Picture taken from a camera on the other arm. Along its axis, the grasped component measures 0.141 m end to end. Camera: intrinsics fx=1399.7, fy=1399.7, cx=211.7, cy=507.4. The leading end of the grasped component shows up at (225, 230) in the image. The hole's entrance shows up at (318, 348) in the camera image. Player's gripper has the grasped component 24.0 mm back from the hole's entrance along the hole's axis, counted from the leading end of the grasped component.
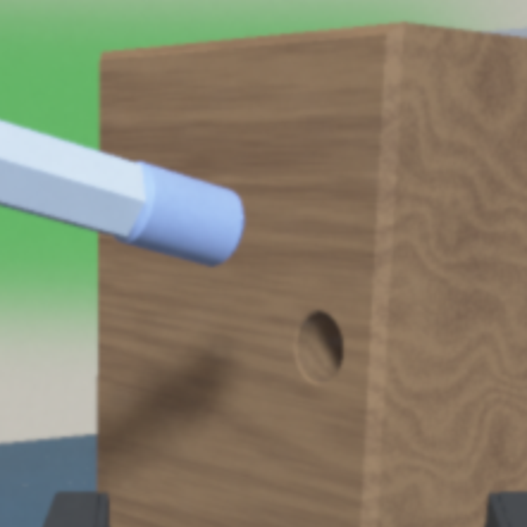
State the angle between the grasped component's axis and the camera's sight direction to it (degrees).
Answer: 55

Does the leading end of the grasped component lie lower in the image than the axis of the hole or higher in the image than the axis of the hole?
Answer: Higher

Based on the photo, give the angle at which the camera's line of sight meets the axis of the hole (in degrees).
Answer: 48

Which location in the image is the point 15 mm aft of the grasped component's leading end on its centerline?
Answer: (116, 198)

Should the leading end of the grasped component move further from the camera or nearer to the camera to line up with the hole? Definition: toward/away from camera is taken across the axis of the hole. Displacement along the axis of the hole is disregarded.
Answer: Further

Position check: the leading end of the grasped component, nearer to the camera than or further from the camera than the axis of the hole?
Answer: Nearer

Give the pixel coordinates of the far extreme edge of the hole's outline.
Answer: (295, 347)

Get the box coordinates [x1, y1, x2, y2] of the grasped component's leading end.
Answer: [206, 201, 243, 259]

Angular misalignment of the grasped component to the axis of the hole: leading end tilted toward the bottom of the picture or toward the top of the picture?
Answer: Down

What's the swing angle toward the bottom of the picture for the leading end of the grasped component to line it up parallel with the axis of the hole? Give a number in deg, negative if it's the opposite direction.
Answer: -13

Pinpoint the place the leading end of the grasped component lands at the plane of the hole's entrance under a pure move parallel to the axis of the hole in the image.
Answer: (375, 230)

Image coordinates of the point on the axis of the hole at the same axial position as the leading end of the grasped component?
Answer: (173, 357)
